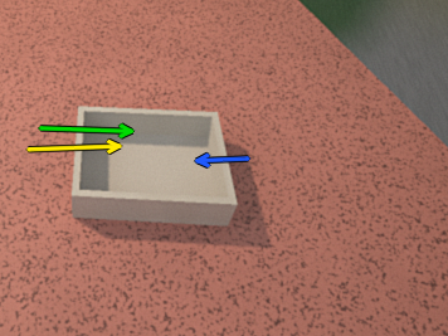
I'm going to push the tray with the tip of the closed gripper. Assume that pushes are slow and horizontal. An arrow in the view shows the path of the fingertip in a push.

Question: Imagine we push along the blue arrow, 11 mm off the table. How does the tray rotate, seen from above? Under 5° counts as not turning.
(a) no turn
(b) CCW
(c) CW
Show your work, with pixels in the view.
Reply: The push goes from (247, 158) to (197, 160).
In the view, it goes mostly left.
The center of mass is at (147, 165).
The push's line passes through the center of mass.
Pushing left, through the center of mass, slides it with almost no turn.
Answer: a
